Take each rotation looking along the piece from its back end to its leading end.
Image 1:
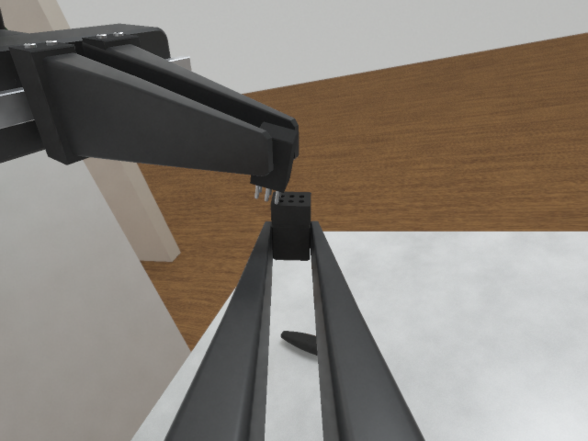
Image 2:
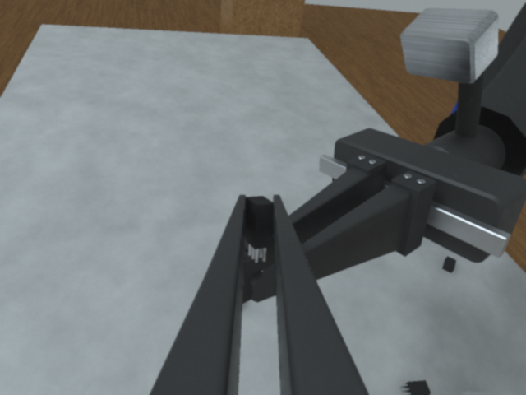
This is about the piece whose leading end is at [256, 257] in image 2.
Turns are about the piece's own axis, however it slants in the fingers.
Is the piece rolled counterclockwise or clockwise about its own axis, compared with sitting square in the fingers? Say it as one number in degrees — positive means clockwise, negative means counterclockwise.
-24

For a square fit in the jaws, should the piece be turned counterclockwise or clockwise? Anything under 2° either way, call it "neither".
Clockwise
